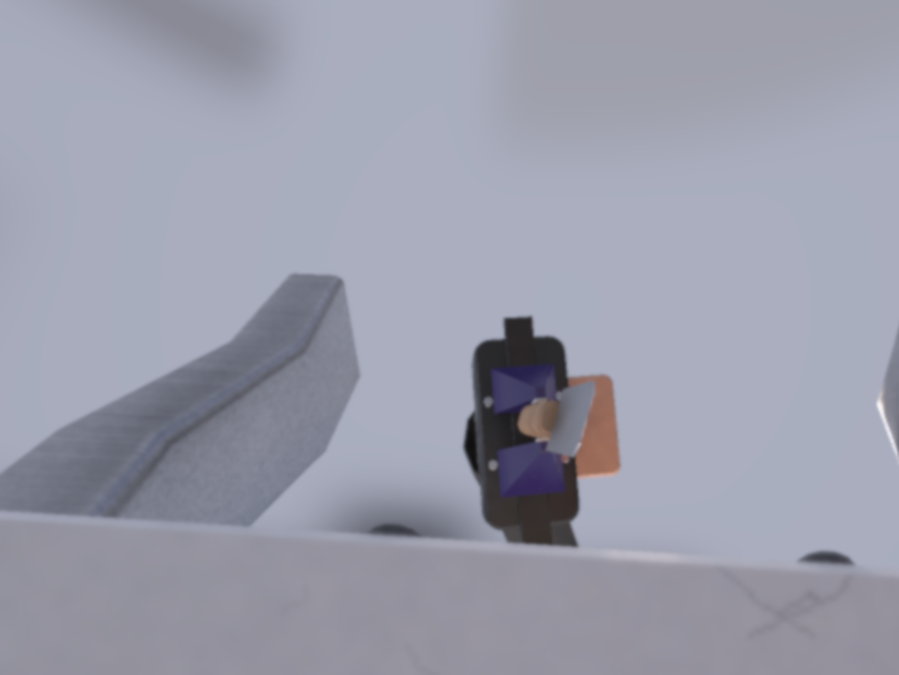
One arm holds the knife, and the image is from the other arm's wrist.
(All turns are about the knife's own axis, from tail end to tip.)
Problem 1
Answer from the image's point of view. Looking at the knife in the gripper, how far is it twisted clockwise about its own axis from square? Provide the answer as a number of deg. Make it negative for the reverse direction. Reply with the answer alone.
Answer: +21

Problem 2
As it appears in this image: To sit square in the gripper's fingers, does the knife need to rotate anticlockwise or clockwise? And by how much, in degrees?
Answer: 21 degrees anticlockwise
